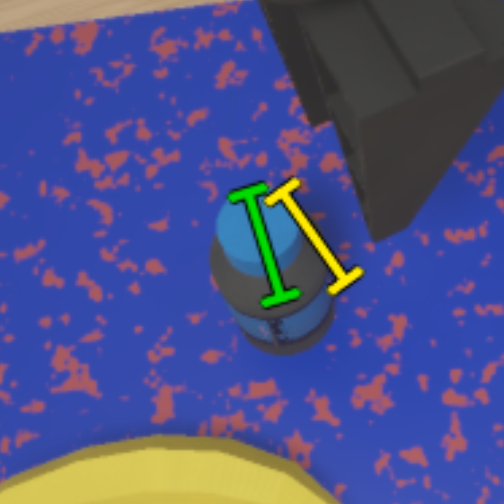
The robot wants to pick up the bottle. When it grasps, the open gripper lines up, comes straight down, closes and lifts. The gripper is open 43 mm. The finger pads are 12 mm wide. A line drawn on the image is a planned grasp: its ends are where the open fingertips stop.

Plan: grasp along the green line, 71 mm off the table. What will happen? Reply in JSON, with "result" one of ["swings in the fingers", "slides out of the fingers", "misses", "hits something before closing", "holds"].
{"result": "holds"}
